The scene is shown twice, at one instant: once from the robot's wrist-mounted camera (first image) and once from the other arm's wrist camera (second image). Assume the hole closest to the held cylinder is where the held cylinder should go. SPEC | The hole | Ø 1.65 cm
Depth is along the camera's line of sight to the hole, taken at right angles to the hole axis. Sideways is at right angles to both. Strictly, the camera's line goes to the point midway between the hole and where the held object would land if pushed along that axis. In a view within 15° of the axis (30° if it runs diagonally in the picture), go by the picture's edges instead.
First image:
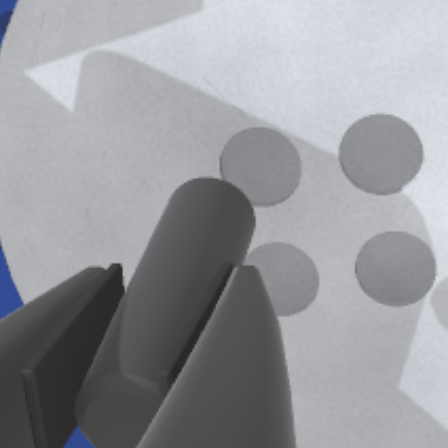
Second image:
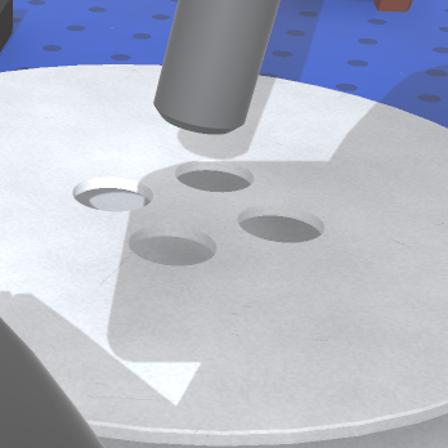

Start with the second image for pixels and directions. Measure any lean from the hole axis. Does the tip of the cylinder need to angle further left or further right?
Further right
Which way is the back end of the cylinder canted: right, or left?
It's canted right.
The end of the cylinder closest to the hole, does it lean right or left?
It leans left.
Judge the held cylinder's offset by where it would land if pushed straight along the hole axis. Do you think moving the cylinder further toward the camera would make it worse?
Yes
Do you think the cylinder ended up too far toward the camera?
Yes
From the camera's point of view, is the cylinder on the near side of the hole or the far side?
The near side.
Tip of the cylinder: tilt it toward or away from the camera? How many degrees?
Away, 4°
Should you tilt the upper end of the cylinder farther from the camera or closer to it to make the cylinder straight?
closer
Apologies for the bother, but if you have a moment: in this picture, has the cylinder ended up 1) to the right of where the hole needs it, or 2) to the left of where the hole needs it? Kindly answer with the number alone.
1
